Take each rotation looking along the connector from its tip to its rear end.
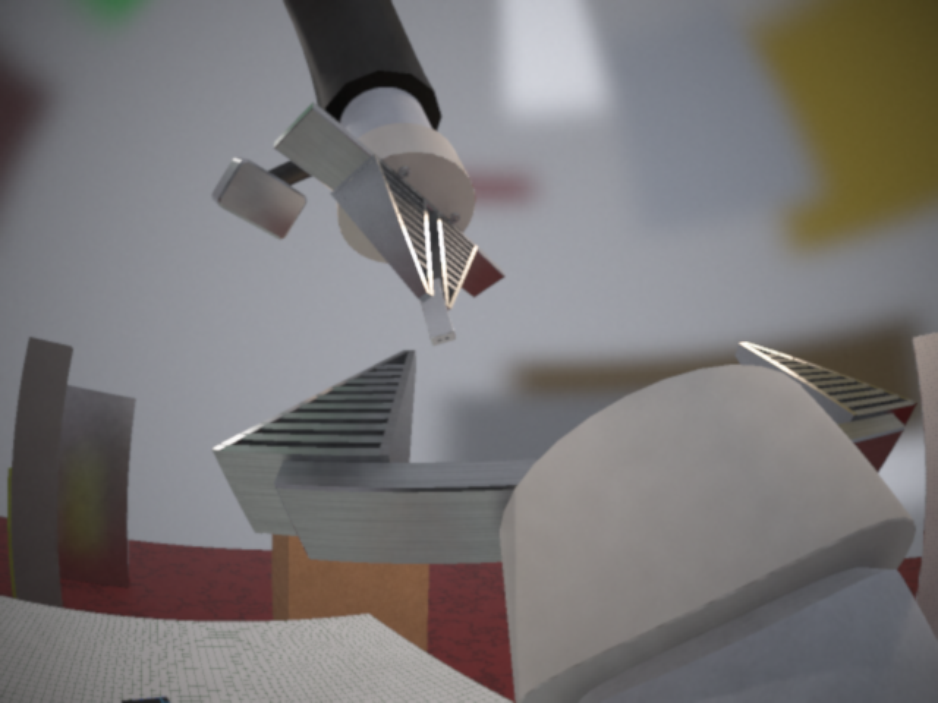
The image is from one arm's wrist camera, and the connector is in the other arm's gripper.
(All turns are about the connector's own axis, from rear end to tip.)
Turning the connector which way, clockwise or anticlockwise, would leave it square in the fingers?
anticlockwise

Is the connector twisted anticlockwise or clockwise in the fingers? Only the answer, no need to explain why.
clockwise

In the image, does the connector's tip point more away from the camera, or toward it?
toward
